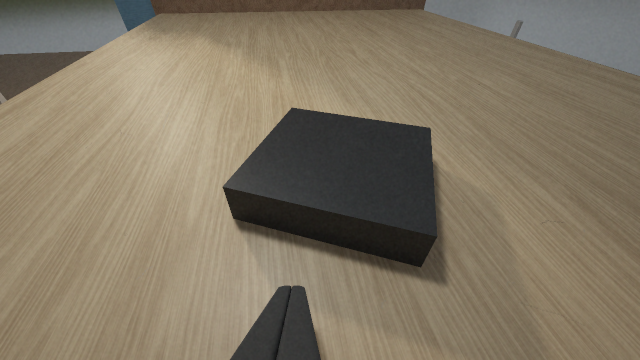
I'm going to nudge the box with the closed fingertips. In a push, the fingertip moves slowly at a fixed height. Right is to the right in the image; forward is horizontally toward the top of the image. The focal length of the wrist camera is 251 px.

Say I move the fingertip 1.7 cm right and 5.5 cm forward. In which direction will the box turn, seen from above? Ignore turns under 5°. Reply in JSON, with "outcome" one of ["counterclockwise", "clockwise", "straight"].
{"outcome": "straight"}
